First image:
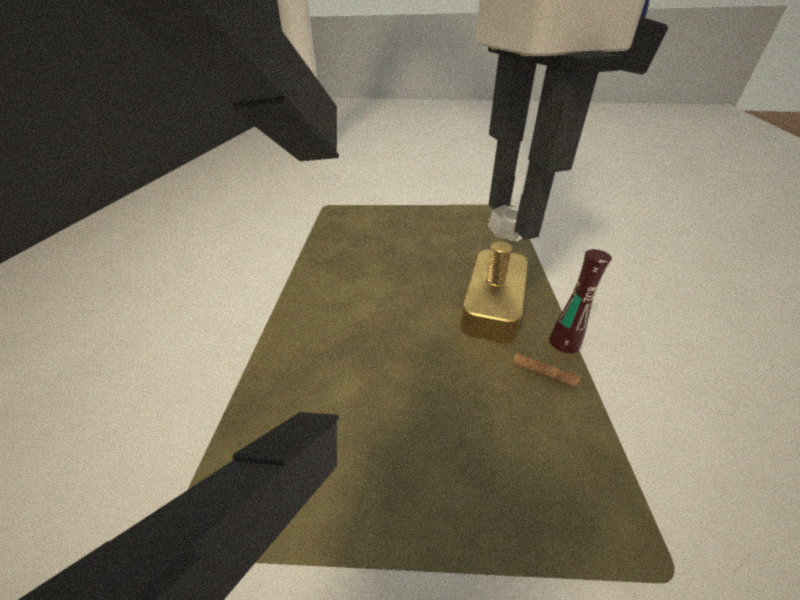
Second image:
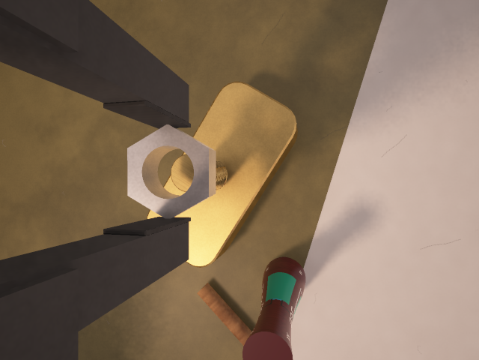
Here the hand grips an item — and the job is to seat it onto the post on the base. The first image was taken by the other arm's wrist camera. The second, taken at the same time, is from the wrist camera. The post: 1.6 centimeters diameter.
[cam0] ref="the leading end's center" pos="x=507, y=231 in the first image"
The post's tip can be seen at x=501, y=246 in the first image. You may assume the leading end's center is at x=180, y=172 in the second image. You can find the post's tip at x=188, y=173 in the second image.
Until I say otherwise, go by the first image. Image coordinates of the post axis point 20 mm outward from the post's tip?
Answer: x=505, y=222
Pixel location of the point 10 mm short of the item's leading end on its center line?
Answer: x=511, y=218
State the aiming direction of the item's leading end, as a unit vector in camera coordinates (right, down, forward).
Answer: [-0.11, 0.75, 0.65]
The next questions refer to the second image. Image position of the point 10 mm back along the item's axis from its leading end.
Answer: x=171, y=172
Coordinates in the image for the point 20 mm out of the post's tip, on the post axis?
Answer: x=164, y=171
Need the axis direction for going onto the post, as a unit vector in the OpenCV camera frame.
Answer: [0.21, 0.00, 0.98]
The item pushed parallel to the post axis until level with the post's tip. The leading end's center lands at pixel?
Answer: x=193, y=173
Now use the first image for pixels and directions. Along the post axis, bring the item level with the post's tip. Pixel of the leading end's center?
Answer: x=504, y=246
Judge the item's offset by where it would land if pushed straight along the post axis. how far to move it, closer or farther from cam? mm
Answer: closer, 1 mm
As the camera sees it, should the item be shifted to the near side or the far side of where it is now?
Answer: the near side
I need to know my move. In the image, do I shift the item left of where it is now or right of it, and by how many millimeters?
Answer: Left of it, 2 mm
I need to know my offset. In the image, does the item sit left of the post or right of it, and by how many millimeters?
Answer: Right of it, 2 mm
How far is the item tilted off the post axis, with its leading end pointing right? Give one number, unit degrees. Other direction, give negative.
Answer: -8
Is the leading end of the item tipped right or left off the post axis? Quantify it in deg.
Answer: 8 degrees left
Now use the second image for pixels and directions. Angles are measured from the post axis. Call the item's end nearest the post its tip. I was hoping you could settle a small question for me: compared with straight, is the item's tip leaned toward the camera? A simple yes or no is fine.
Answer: No
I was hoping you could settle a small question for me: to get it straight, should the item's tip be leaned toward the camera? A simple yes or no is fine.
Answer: Yes
